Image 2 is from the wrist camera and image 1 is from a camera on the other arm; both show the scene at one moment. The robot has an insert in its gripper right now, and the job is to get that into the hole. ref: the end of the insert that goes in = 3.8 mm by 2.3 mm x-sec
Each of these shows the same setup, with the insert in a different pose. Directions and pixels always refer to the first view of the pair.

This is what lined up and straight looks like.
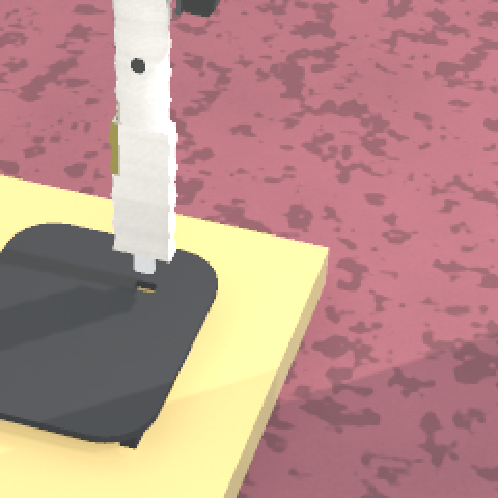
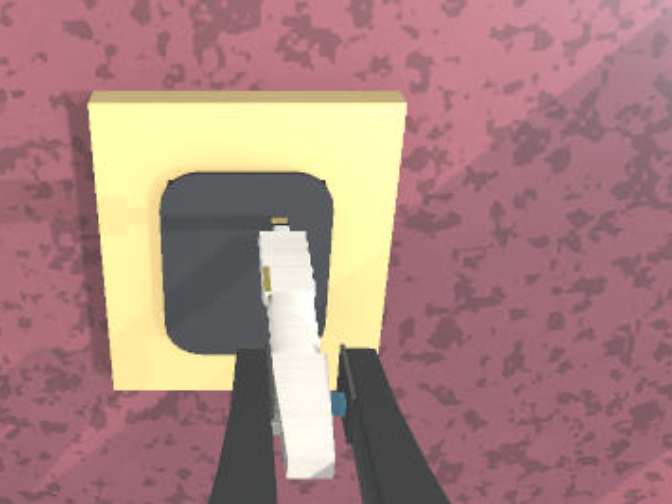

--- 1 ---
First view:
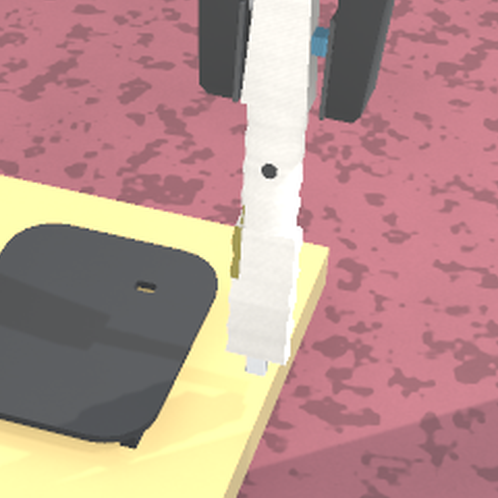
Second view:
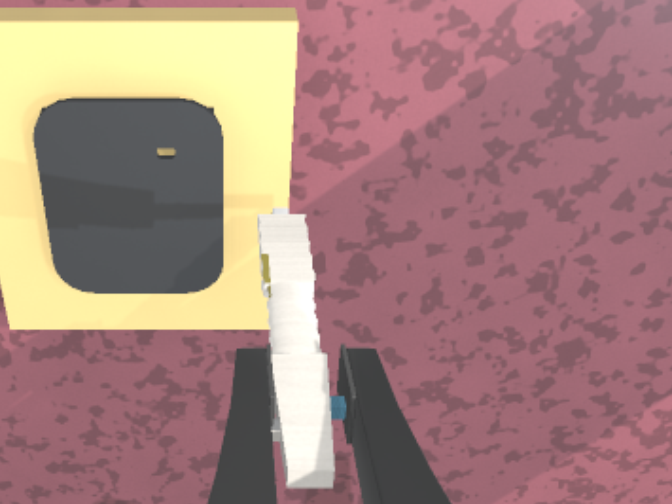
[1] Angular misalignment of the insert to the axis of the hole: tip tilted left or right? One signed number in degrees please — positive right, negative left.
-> -0.6

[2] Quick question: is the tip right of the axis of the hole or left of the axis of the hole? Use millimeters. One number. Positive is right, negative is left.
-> +20.8

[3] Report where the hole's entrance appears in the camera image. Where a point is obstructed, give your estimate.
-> [145, 286]

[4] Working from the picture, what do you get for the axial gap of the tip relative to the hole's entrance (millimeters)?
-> 0.2

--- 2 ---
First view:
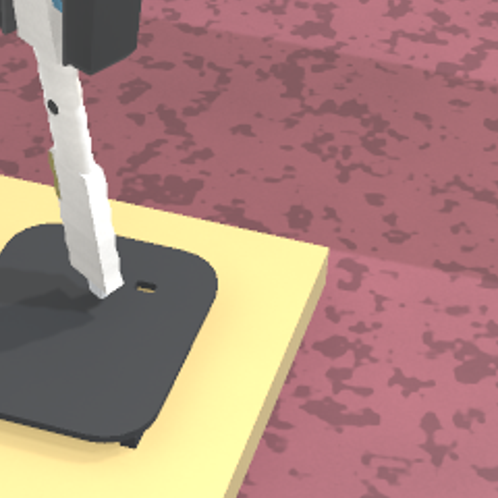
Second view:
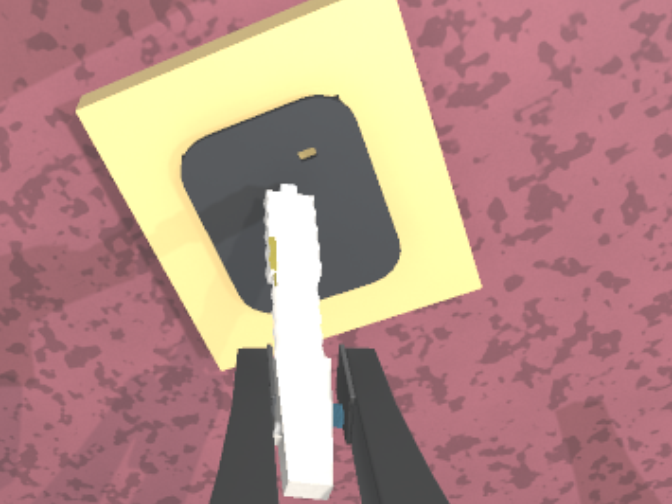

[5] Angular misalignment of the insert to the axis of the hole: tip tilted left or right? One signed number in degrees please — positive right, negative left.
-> +5.9

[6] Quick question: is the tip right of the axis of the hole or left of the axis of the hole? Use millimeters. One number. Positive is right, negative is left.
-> -8.5

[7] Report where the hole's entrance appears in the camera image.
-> [145, 286]

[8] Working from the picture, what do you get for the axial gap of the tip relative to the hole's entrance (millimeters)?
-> 1.4

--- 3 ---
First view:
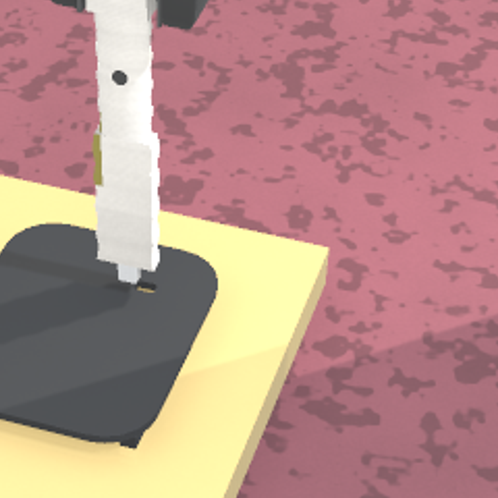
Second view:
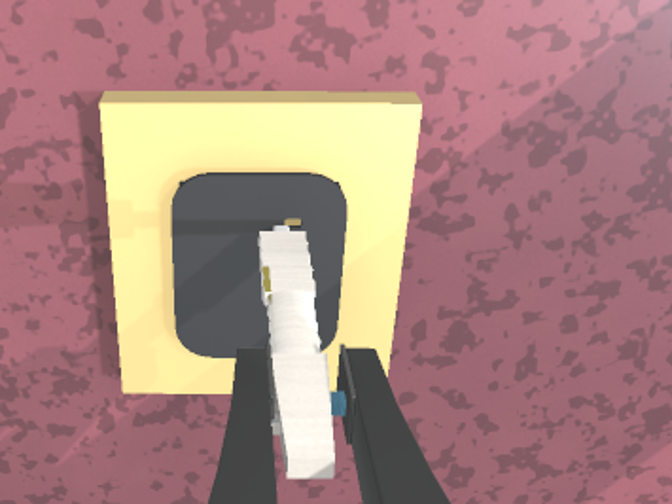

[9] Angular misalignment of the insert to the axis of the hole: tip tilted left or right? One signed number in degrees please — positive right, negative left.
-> 0.0

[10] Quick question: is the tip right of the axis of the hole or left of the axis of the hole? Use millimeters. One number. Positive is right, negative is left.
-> -3.0

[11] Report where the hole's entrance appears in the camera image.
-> [145, 286]

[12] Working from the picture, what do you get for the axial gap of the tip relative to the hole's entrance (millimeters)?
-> 1.8

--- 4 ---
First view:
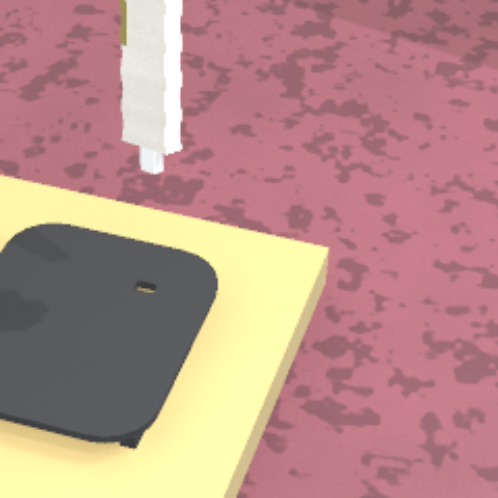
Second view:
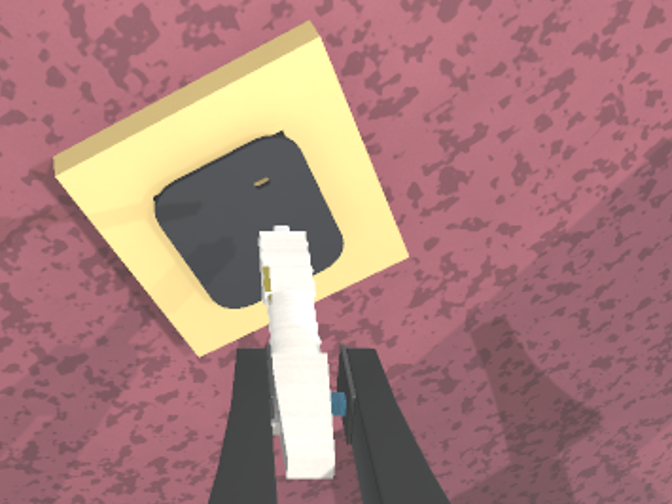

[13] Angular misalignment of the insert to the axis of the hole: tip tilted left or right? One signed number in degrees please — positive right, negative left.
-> 0.0

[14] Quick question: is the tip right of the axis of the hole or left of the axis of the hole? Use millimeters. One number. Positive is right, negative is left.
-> +1.4

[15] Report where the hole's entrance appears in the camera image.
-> [145, 286]

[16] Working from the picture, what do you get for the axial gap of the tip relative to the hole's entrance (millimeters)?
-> 23.7
